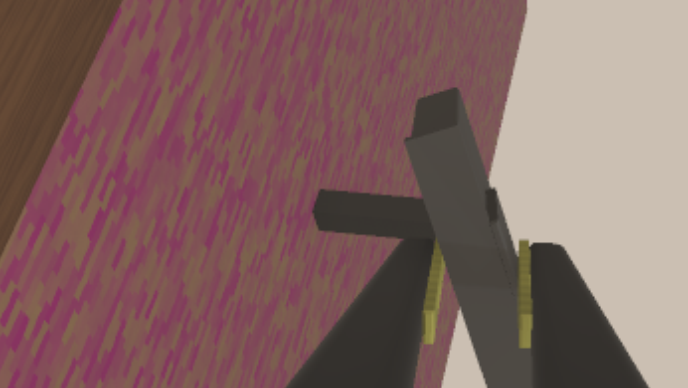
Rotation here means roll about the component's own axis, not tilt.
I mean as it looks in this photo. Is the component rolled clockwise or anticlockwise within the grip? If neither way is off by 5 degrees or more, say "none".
Anticlockwise
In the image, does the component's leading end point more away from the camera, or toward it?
Away
